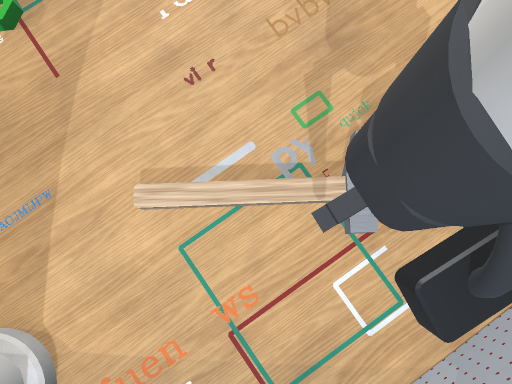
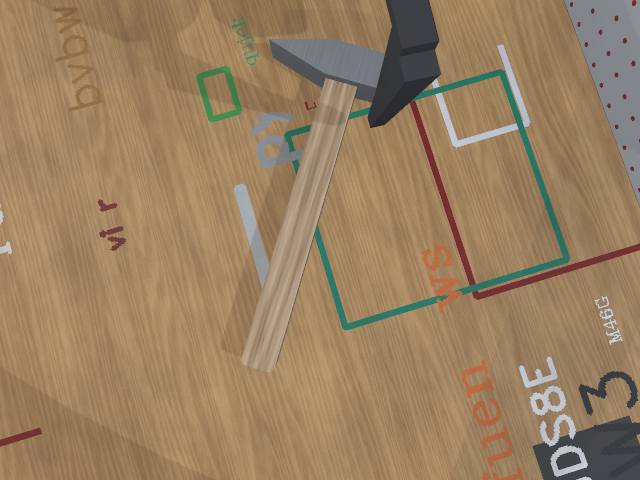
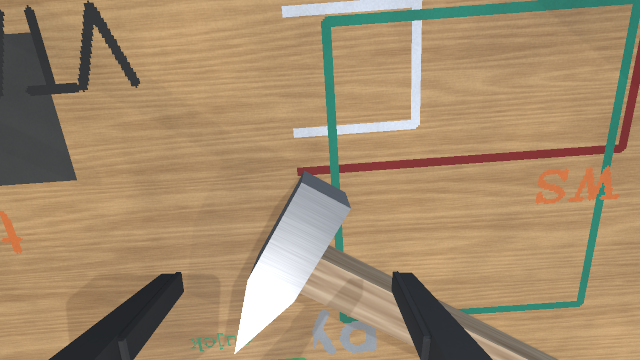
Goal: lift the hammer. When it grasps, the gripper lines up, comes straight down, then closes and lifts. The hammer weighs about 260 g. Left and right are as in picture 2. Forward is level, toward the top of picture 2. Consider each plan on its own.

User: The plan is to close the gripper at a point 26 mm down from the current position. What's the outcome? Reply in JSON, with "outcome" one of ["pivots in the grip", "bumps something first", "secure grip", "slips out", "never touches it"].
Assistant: {"outcome": "secure grip"}

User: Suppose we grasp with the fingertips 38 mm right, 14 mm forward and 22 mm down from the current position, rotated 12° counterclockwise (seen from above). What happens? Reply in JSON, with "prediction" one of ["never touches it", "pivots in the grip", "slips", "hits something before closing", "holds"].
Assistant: {"prediction": "never touches it"}

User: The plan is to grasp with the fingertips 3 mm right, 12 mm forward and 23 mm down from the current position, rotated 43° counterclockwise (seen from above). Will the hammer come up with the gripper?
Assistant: No.
